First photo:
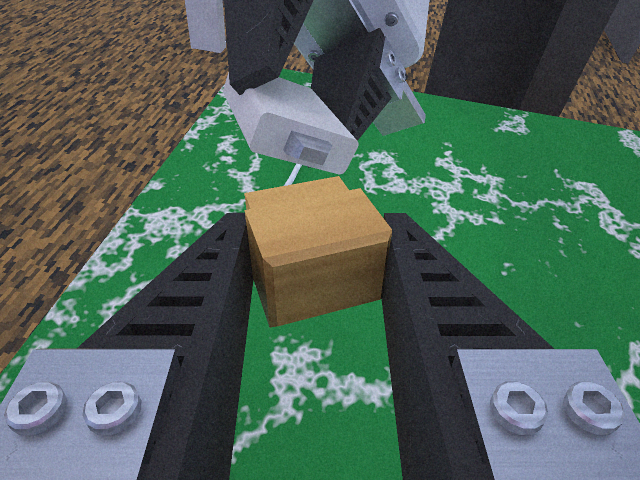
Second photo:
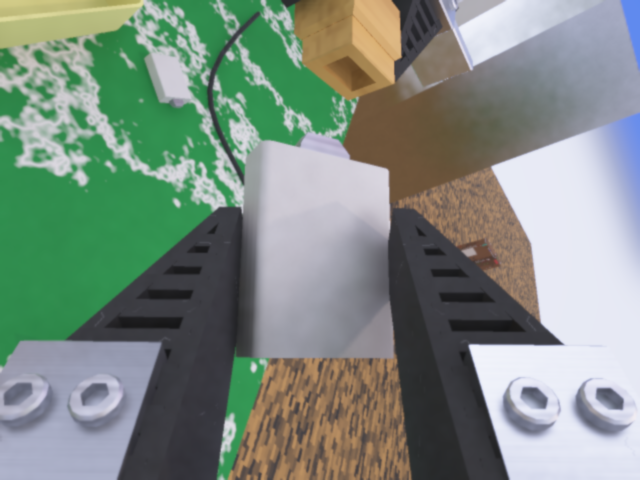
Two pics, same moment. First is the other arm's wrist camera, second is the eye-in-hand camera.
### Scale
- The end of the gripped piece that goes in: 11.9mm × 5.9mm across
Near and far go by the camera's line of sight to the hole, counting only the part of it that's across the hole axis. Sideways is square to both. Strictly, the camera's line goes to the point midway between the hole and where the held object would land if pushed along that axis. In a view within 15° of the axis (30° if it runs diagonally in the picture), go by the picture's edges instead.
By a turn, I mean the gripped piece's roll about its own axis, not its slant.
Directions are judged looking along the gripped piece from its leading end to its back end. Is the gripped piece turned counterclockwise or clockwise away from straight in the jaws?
counterclockwise

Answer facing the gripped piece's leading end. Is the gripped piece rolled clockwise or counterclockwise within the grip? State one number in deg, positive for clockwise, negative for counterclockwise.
-28
